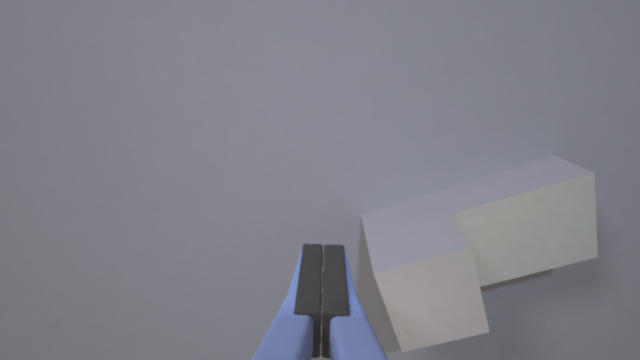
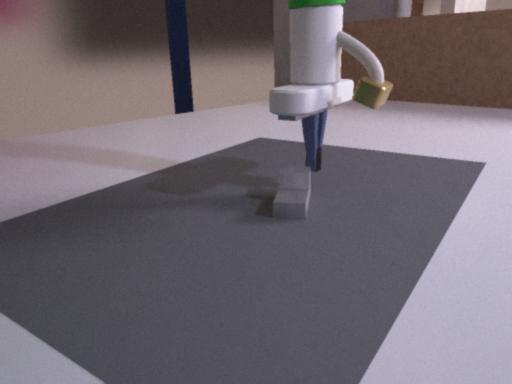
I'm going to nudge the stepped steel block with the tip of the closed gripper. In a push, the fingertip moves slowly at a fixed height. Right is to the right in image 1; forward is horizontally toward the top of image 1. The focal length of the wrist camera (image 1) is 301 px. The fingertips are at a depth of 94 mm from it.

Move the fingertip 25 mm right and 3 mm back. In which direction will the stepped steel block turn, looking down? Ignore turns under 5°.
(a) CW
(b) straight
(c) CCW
b

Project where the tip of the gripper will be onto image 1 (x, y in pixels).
(403, 271)

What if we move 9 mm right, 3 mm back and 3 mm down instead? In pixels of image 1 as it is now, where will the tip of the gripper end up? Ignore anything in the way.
(351, 265)

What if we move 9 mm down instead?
(323, 246)

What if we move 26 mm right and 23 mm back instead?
(399, 320)

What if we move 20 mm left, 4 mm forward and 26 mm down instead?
(271, 213)

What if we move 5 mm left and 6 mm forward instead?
(306, 246)
